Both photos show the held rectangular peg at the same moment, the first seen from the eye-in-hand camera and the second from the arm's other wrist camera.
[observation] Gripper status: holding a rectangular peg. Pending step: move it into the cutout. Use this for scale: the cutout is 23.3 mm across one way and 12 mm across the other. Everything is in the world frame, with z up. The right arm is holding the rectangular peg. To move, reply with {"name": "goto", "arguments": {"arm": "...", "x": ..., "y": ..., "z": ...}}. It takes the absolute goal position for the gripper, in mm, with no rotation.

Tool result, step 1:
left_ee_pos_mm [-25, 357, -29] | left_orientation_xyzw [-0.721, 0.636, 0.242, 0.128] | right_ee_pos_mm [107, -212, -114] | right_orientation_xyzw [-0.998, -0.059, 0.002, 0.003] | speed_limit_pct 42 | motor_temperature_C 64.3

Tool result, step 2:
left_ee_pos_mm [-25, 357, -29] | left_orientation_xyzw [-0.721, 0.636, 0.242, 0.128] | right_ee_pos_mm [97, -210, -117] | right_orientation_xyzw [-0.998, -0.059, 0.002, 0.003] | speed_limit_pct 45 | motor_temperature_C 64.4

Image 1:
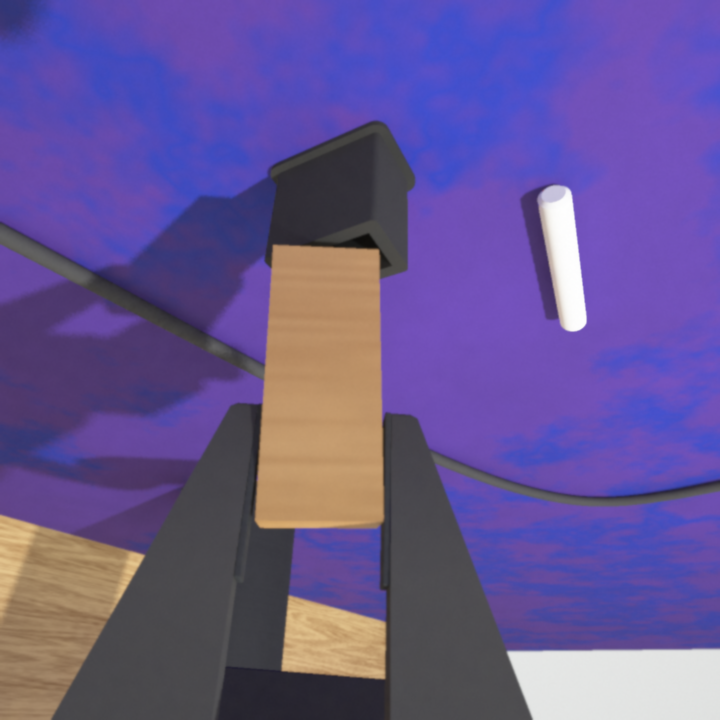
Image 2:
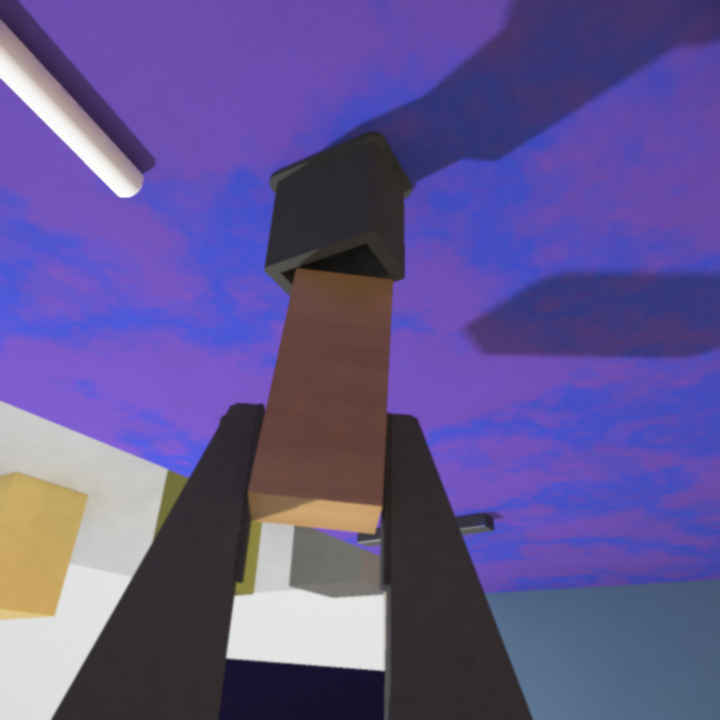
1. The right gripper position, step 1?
[107, -212, -114]

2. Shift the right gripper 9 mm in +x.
{"name": "goto", "arguments": {"arm": "right", "x": 106, "y": -210, "z": -117}}

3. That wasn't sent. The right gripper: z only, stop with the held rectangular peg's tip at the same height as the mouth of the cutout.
{"name": "goto", "arguments": {"arm": "right", "x": 97, "y": -210, "z": -120}}
